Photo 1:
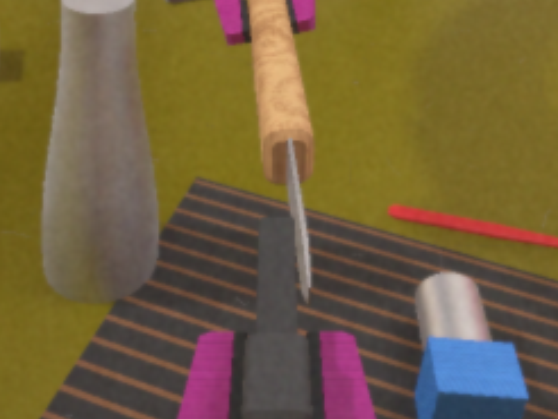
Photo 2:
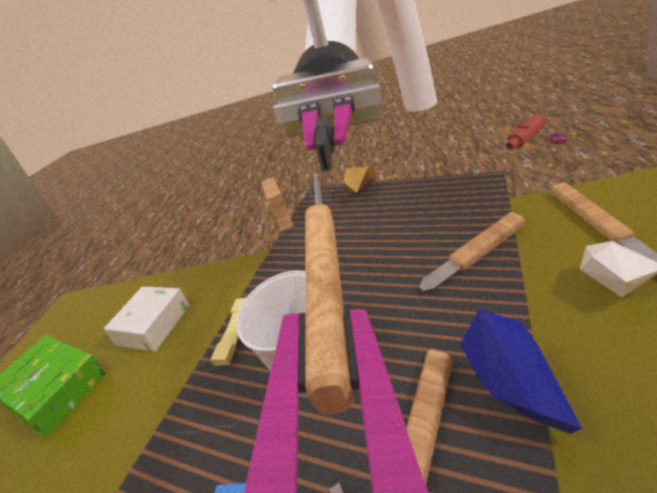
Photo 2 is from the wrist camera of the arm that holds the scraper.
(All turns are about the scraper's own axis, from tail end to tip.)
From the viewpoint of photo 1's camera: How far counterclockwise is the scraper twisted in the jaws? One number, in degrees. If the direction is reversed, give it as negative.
-10
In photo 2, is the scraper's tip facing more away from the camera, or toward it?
away
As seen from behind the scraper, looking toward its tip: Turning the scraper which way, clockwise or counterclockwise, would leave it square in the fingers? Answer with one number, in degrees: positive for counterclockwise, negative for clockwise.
-10
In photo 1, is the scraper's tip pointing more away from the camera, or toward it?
toward
